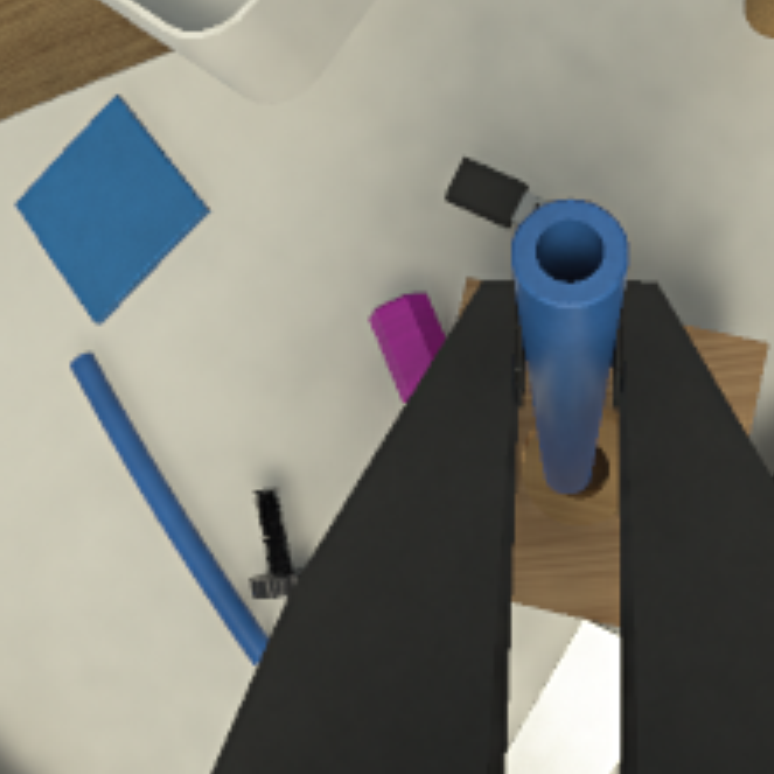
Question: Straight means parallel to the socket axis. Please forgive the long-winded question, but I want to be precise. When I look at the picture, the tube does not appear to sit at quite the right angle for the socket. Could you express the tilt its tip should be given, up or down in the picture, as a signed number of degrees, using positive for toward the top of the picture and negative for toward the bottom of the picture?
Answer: +13.5°
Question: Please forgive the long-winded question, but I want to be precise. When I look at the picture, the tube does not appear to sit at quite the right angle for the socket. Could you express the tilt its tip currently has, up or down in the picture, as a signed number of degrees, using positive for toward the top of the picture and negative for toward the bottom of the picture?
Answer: -13.5°
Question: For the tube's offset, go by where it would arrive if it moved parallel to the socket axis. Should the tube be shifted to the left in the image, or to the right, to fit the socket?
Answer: It should be shifted to the right.
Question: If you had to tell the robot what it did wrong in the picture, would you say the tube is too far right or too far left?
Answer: I'd say it's too far left.
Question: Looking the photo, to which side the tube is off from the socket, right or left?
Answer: Left
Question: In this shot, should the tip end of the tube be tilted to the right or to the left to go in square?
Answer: It should be tilted to the right.
